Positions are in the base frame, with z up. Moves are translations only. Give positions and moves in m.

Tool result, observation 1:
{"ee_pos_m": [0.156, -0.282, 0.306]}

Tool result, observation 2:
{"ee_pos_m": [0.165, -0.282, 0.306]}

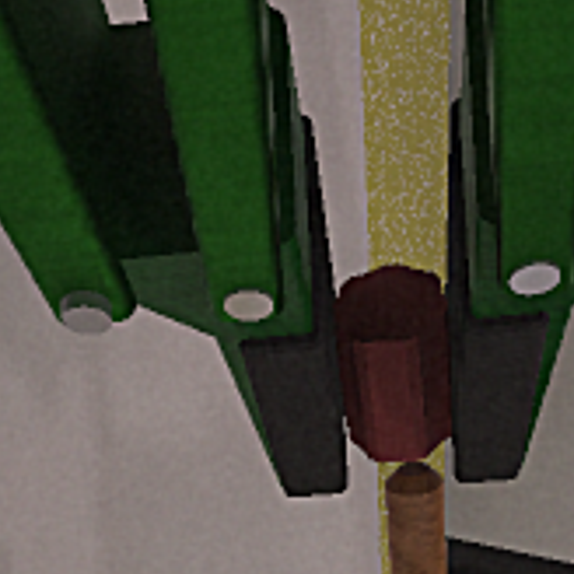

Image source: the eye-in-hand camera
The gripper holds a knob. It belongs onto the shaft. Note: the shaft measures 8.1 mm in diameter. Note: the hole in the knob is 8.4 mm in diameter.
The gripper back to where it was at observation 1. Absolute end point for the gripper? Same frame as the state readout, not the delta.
[0.156, -0.282, 0.306]
